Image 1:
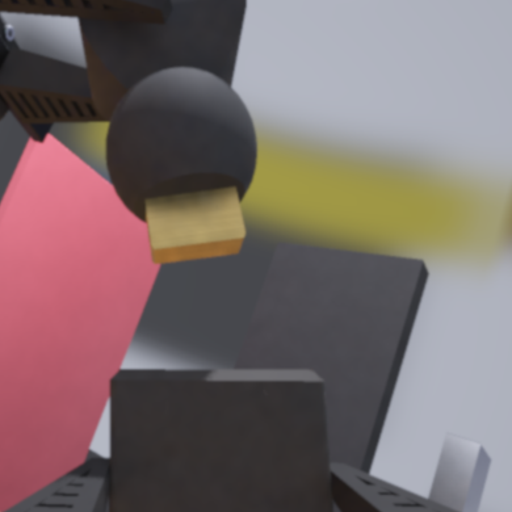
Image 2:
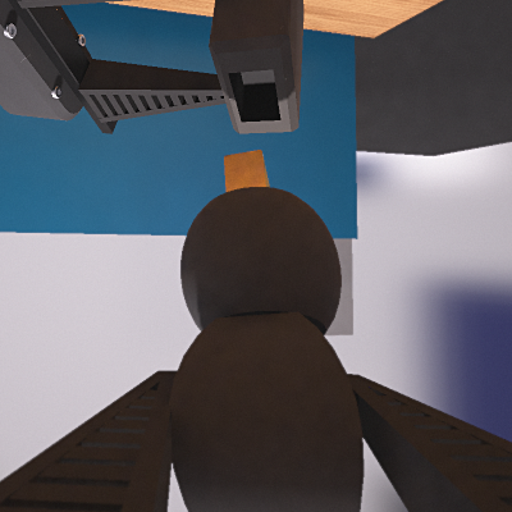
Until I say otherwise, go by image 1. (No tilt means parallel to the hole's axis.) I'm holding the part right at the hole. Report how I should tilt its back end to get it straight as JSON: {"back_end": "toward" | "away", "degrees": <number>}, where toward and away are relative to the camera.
{"back_end": "toward", "degrees": 9}

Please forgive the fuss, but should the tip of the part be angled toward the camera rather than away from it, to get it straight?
No

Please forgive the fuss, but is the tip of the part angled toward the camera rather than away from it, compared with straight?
Yes

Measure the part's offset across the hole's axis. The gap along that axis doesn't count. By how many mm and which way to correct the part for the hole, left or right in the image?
2.8 mm right

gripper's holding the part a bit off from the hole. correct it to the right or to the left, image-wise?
to the right

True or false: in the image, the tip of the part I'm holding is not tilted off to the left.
True

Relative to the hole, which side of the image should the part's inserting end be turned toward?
Left
